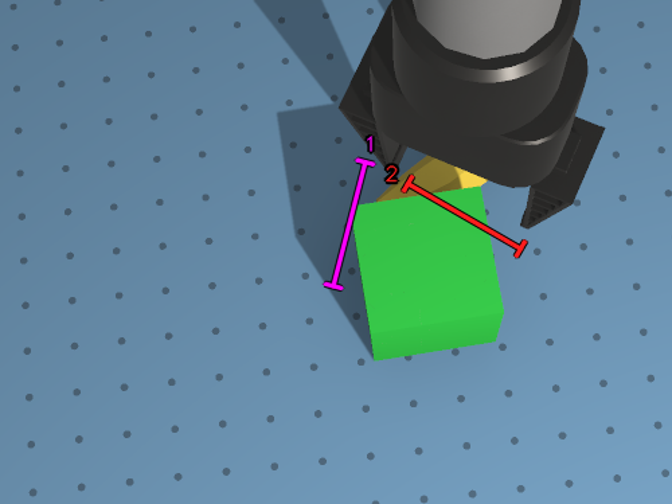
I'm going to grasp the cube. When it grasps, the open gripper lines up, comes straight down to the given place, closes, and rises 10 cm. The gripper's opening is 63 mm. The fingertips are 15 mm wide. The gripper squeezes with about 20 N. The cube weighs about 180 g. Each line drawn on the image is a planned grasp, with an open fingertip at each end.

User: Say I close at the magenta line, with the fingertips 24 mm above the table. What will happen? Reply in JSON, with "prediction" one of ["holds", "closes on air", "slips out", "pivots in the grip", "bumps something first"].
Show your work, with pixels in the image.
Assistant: Open fingertips: (333, 286) and (365, 162)
Way in: clear.
The fingers overlap it by 35 mm from their tips.
They meet a corner or a slope.
That's too steep for friction to hold.
Answer: {"prediction": "slips out"}
